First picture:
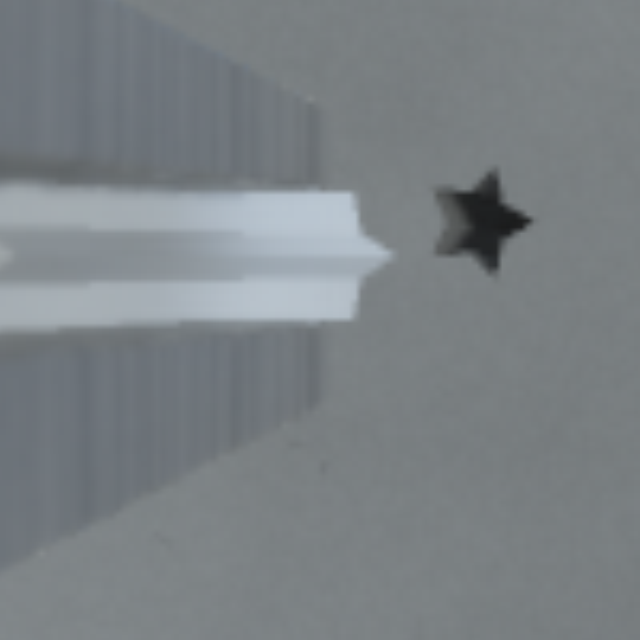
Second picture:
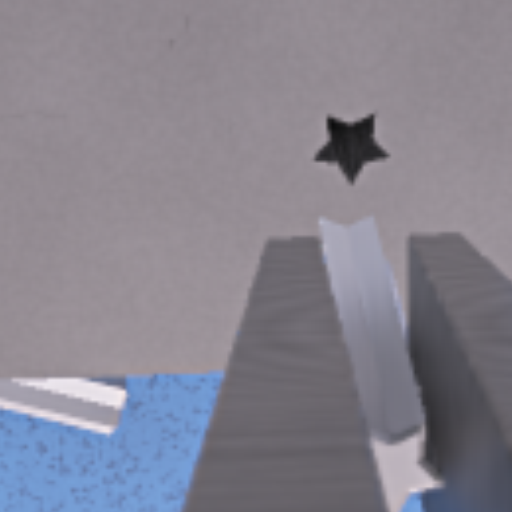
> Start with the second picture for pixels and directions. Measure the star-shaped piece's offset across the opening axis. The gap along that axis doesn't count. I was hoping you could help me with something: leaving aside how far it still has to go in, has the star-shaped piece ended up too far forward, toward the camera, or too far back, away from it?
forward
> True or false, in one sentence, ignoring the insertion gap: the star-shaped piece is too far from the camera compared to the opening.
False, it is not too far from the camera.
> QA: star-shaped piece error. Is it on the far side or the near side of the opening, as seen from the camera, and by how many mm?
Near side, 2 mm
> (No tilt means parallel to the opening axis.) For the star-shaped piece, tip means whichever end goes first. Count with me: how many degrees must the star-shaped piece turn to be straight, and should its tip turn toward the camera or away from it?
4 degrees, toward the camera.
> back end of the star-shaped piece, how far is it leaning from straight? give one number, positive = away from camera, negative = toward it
-4°
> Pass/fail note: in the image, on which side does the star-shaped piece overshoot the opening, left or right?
Left
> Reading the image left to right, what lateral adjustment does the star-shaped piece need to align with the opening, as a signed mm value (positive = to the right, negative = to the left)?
+3 mm
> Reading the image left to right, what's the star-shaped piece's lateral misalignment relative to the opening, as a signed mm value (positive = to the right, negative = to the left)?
-3 mm
